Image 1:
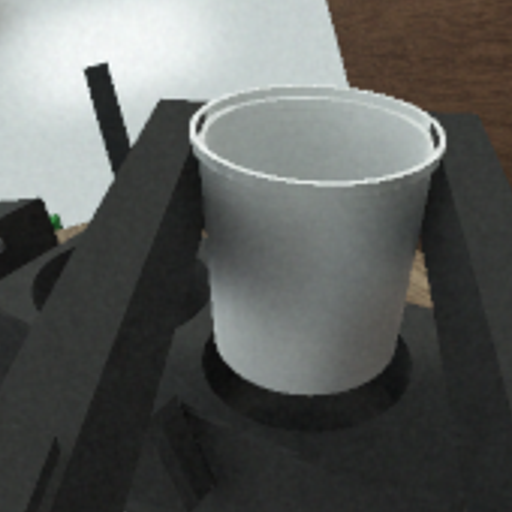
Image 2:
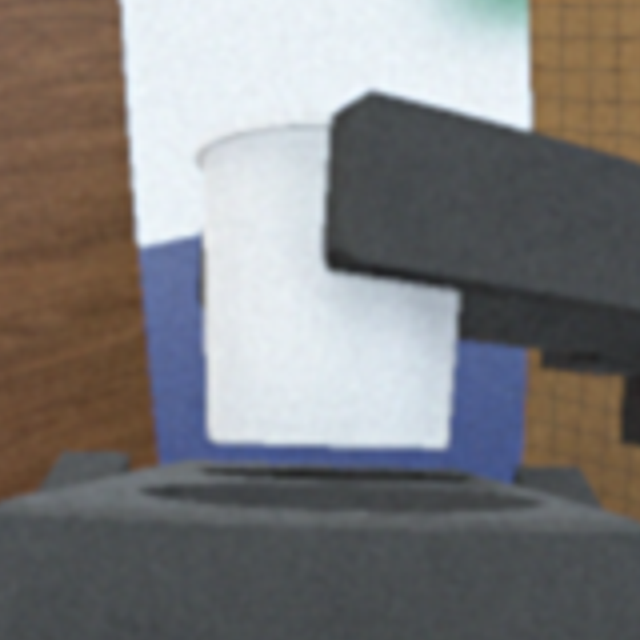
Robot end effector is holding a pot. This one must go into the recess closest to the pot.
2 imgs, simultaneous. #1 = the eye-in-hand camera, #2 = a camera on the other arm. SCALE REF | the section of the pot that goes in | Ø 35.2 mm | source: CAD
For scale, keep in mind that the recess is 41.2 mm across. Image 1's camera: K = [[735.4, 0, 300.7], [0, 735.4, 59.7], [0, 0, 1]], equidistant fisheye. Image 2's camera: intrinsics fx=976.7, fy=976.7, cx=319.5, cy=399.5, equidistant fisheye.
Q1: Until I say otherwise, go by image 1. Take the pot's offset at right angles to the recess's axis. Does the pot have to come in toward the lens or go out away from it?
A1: in

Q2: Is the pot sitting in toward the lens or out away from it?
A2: out

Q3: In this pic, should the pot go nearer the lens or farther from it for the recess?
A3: Nearer
